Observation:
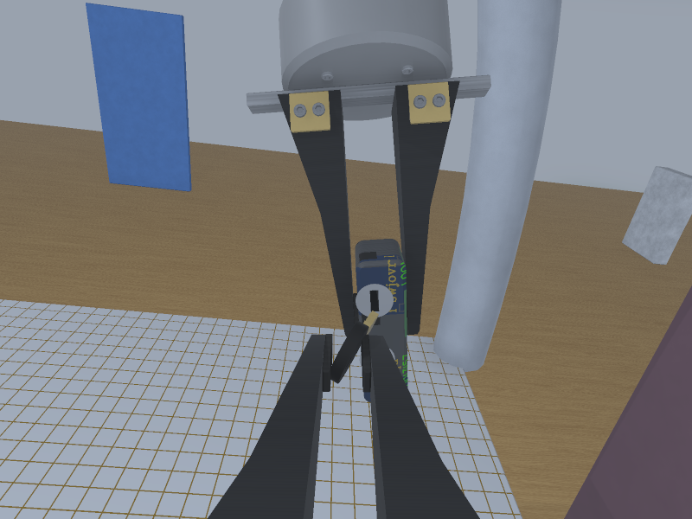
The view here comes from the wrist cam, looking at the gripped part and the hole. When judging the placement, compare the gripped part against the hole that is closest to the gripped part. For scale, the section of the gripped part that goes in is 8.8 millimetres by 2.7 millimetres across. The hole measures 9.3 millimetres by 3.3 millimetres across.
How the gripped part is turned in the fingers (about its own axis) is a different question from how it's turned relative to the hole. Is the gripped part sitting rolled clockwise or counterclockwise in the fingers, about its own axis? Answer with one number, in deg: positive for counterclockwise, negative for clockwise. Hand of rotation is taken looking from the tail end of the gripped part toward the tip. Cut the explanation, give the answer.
-24
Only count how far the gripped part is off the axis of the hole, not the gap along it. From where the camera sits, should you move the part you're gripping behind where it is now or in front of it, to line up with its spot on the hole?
In front
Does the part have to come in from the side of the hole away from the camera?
Yes
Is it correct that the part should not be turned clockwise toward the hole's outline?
Yes
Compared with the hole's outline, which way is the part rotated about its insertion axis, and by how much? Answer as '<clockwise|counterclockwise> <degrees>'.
clockwise 27
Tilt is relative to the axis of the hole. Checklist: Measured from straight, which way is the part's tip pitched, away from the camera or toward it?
The tip is pitched 13° away from the camera.
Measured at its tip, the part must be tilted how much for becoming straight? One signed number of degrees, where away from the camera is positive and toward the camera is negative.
-13°
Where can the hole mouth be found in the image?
(374, 300)
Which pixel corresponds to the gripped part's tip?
(373, 318)
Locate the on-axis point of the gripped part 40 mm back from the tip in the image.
(342, 361)
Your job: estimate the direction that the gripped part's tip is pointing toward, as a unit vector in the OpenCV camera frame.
[0.29, -0.20, 0.94]
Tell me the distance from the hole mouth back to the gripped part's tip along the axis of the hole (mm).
6 mm
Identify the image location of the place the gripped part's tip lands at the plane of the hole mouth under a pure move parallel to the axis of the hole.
(372, 309)
